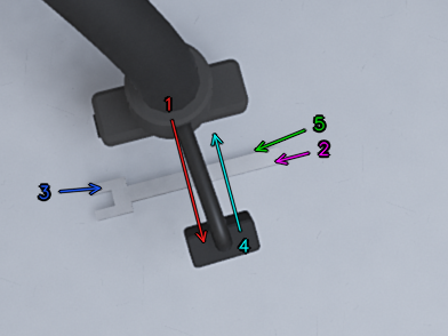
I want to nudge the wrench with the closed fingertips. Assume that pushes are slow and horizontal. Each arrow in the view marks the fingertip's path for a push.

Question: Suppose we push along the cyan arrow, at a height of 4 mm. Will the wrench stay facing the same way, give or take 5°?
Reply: No
